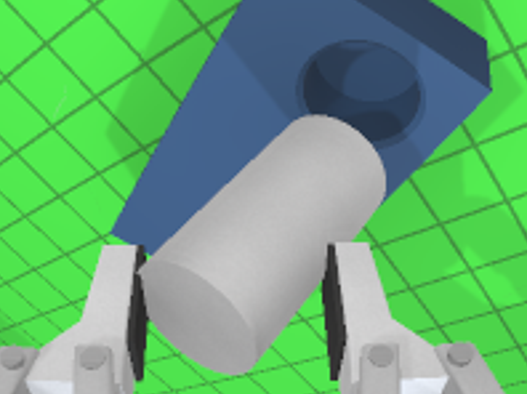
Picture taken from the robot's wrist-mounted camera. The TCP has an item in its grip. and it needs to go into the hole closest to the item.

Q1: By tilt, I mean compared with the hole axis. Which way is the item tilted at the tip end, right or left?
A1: Right

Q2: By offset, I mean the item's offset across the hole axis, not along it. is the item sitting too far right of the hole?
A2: no

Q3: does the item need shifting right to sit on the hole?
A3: yes

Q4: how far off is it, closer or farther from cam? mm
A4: farther, 11.2 mm
